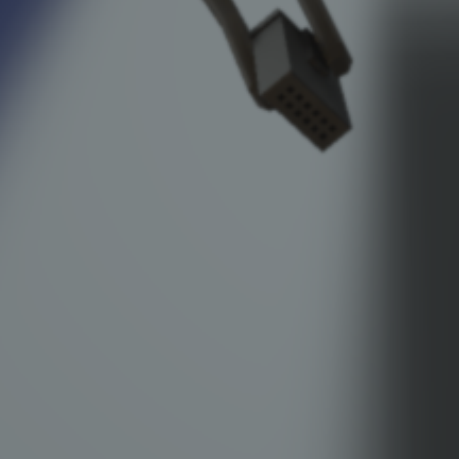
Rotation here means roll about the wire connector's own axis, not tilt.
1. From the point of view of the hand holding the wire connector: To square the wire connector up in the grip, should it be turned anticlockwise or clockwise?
Anticlockwise
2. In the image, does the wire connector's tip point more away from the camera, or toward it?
Toward
